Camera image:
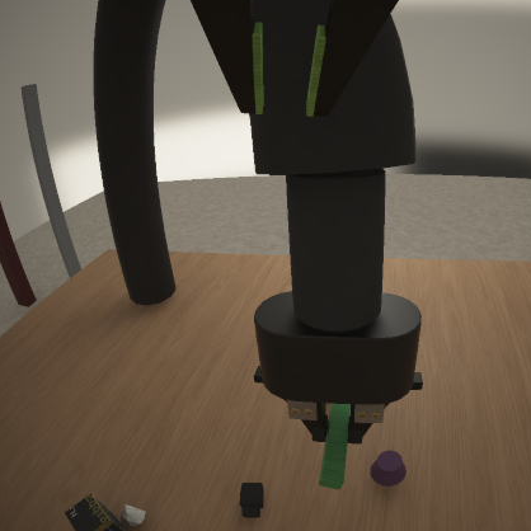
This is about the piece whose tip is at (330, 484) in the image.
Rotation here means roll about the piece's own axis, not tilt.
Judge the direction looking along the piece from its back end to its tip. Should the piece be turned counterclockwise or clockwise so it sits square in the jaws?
clockwise
